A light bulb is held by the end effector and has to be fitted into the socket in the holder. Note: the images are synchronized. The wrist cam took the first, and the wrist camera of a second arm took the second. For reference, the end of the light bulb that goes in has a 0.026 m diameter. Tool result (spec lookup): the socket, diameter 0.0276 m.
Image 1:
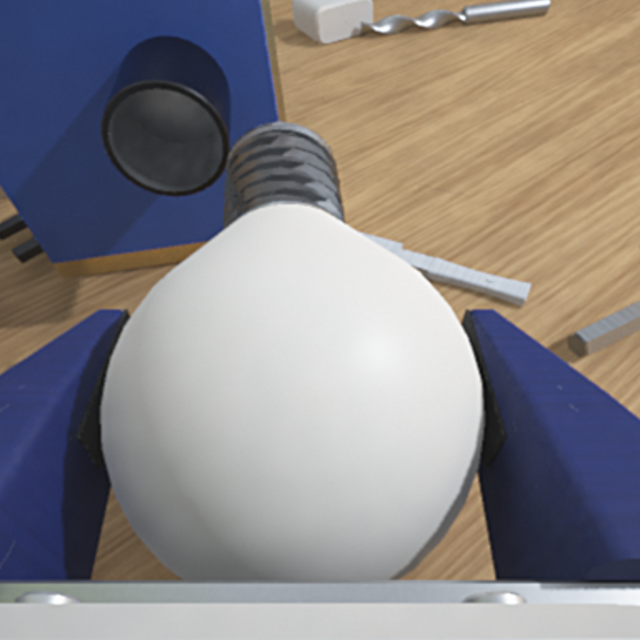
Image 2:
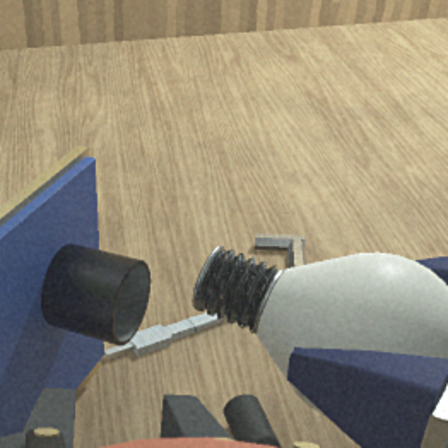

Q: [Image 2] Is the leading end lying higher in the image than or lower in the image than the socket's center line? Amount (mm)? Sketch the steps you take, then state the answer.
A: Leading end at [206, 277], socket at [132, 303]
Gap along the axis ≈ 16.7 mm
Pushed straight in, it lands at [165, 267]
Its miss has a component of 43.5 px up in the image
Scale that way ≈ 2.76 px/mm
Offset = 43.5 / 2.76 = 15.8 mm
Final answer: higher, 15.8 mm

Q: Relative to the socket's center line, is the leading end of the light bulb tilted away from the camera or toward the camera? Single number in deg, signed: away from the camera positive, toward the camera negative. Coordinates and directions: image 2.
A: -2

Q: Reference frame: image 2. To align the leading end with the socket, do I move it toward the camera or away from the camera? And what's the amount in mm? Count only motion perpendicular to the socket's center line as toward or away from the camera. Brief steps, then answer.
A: Image 2: leading end at [206, 277], socket at [132, 303]
Image 1: leading end at [281, 168], socket at [167, 144]
Let g be the gap along the axis, d the offset away from image 2's camera, and s the offset downward in image 2
s ≈ -15.8 mm
In image 2 it looks 23.8 mm out along the axis: 0.93 g + 0.37 d + 0.01 s = 23.8
In image 1 it looks 25.5 mm across the axis (right is positive): 0.98 d - 0.18 s = 25.5
Solving: g = 16.6 mm, d = 23.1 mm
Final answer: toward, 23.1 mm

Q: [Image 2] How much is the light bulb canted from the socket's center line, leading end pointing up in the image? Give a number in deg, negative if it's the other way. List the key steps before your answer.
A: Leading end at [206, 277]
50 mm back along its center line: [338, 329]
If it were straight, that would be at [345, 310]
The difference has a component of 19.4 px down in the image
At about 2.97 px/mm, that's 19.4 / 2.97 = 6.5 mm
Its back end leans asin(6.5 / 50) = 7° that way, so its leading end points up in the image
Final answer: 7
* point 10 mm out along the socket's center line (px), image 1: [163, 165]
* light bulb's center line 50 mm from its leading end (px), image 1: [292, 354]
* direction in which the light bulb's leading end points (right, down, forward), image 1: [-0.08, -0.83, 0.55]
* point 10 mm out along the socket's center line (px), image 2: [158, 310]
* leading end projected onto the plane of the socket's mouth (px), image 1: [277, 133]
